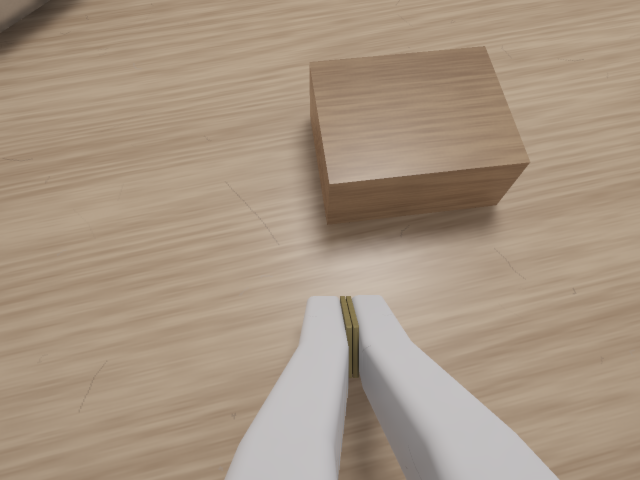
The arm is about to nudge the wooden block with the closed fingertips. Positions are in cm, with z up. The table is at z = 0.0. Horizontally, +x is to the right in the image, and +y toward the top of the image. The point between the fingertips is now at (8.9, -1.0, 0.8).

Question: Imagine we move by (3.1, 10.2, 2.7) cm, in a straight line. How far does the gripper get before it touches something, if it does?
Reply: About 3.3 cm

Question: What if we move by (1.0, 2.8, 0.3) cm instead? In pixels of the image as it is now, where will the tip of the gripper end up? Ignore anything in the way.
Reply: (374, 230)

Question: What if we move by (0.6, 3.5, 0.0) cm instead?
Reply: (360, 214)

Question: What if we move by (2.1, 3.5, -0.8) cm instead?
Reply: (402, 225)

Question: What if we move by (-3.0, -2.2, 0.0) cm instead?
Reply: (240, 393)

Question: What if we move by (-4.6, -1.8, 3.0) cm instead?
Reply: (146, 363)

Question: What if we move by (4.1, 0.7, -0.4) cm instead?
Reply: (472, 300)
